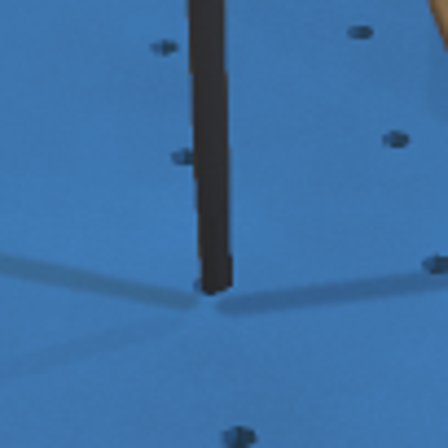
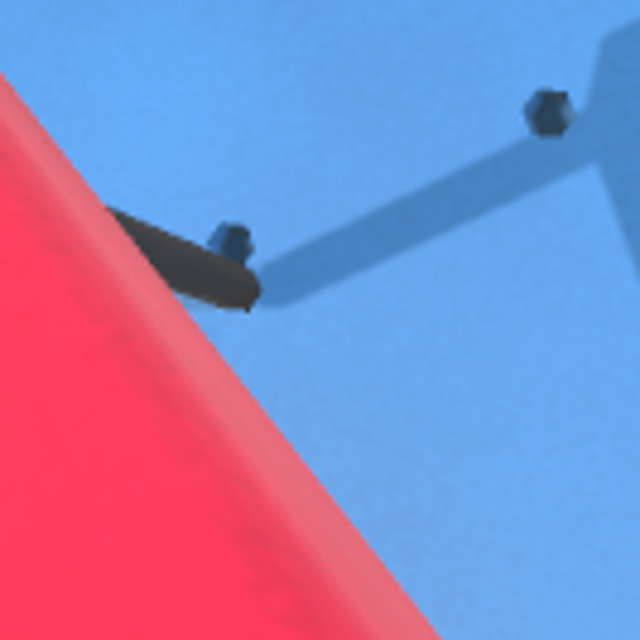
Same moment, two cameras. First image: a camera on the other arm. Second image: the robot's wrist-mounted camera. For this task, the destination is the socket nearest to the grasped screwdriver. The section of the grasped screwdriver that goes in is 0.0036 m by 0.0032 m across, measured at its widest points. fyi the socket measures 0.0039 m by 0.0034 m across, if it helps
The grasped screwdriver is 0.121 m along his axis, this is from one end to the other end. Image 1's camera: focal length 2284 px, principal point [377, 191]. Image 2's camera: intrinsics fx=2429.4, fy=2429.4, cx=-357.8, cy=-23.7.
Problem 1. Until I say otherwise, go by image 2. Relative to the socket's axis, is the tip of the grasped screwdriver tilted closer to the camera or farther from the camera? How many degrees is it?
0 degrees
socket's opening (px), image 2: [230, 246]
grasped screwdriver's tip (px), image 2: [239, 289]
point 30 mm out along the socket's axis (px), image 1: [200, 45]
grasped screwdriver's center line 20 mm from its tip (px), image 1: [210, 125]
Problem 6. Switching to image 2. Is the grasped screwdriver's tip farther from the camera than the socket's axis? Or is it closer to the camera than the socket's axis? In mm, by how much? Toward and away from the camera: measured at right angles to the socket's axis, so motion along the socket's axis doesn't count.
3 mm closer
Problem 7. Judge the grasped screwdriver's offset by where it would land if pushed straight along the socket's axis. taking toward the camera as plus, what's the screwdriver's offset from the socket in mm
+3 mm
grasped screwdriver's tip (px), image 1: [216, 284]
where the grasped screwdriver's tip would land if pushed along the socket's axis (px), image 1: [216, 308]
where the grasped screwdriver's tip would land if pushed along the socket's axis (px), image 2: [253, 295]
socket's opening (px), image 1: [209, 285]
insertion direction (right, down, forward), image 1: [-0.01, 0.83, 0.56]
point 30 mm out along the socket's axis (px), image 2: [76, 177]
